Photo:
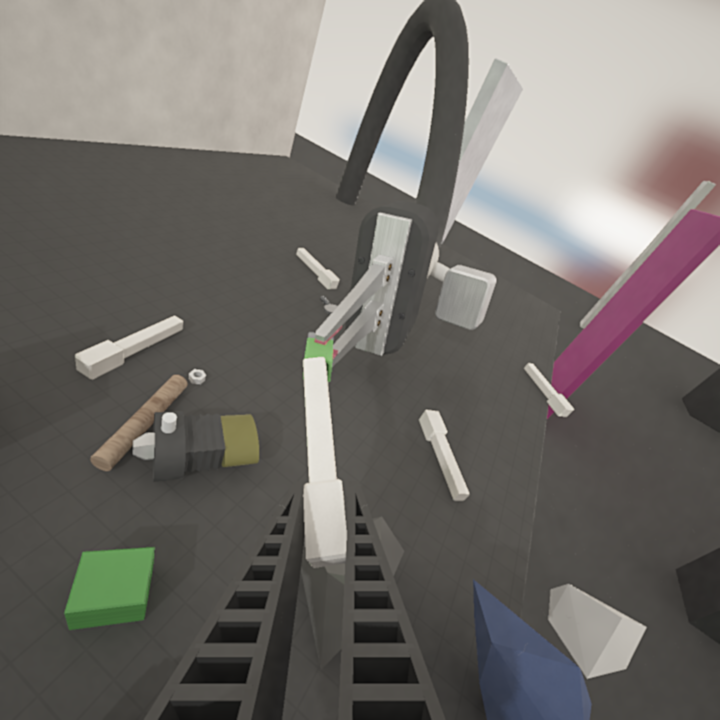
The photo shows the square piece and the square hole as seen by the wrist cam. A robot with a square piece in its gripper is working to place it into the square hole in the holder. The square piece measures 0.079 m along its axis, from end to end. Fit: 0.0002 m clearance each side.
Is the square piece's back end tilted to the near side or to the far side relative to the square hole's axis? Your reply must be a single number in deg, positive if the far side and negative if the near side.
18
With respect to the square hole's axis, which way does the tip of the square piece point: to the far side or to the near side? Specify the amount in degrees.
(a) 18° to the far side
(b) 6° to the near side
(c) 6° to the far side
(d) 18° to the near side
d
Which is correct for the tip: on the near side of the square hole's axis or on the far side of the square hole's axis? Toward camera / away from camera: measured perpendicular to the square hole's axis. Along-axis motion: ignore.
near side
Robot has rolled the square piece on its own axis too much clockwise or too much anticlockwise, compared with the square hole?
anticlockwise
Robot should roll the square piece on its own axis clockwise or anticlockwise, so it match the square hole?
clockwise
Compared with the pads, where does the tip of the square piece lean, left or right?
left
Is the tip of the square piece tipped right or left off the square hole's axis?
left
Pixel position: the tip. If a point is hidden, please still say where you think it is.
[314, 364]
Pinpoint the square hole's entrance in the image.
[317, 370]
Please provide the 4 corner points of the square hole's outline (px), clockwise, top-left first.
[307, 361], [329, 363], [327, 379], [306, 378]
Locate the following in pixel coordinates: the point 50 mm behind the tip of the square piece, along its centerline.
[322, 474]
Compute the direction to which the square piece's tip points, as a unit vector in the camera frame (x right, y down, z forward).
[-0.13, -0.80, 0.59]
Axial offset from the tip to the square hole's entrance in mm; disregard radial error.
2.4 mm
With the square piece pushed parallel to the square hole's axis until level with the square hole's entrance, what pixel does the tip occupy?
[315, 361]
